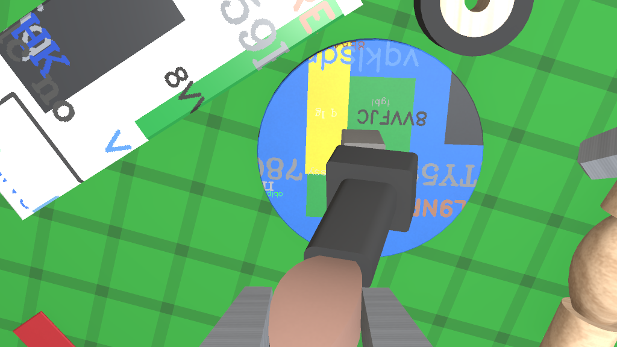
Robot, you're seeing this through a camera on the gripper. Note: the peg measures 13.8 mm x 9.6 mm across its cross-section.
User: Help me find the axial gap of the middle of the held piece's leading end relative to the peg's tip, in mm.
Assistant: 23.0
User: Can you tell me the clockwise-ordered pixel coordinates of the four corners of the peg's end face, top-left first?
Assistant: [344, 142], [385, 144], [383, 171], [342, 170]
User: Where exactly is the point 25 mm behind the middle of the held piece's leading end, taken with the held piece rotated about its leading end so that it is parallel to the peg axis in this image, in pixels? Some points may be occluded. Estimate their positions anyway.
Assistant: [384, 208]
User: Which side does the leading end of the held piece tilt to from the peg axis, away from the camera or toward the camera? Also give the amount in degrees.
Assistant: 7° toward
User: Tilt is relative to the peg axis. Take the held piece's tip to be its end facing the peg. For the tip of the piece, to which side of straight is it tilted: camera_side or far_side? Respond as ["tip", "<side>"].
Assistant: ["tip", "camera_side"]
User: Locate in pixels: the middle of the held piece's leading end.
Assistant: [375, 178]
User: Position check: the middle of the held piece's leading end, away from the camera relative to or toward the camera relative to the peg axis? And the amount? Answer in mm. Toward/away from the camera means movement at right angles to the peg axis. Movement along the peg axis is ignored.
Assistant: 0.6 mm away
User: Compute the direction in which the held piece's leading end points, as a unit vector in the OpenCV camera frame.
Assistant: [0.30, -0.47, 0.83]
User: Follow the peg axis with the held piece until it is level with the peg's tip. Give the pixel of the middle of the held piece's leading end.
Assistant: [369, 157]
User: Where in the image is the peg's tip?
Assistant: [363, 157]
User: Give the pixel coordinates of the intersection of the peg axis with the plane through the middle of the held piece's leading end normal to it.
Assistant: [369, 178]
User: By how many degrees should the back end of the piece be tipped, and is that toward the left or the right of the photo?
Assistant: 19°, toward the right.
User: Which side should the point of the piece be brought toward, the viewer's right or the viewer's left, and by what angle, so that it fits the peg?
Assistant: The viewer's left, 19°
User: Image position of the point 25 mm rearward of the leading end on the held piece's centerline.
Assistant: [356, 223]
